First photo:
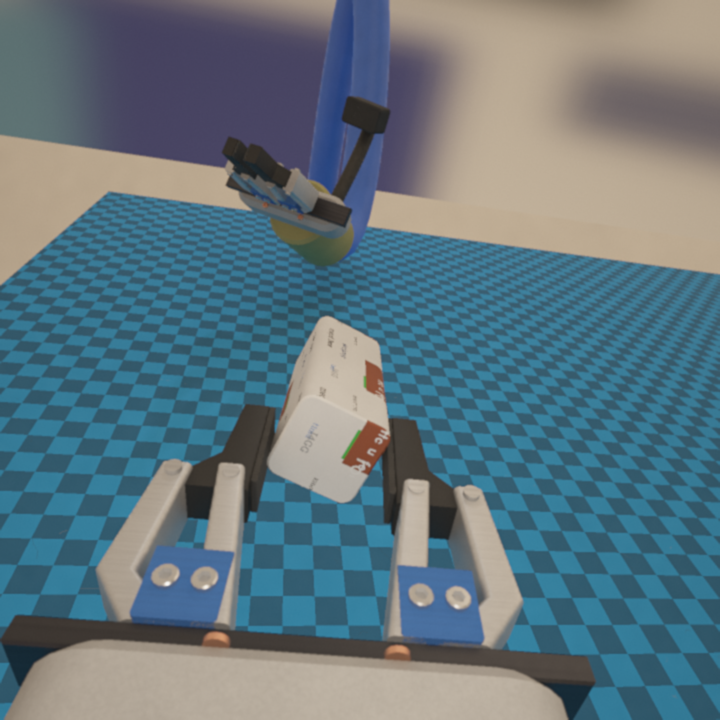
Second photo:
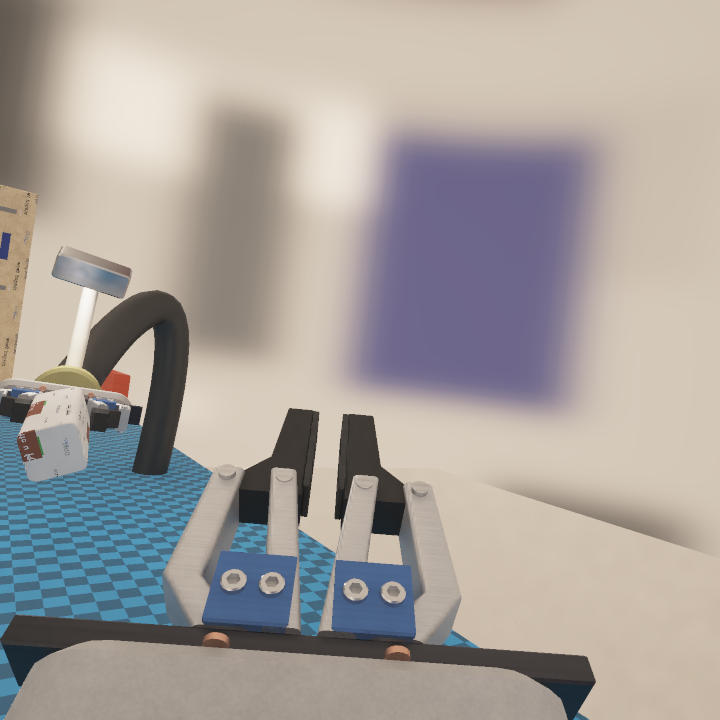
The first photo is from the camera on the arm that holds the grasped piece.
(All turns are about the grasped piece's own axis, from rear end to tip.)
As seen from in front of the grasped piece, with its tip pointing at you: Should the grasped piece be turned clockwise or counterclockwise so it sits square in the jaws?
clockwise

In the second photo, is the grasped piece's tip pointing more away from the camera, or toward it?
toward

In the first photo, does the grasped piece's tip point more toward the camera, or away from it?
away

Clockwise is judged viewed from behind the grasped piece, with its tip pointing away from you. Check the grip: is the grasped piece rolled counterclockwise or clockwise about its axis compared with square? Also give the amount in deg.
clockwise, 23 deg
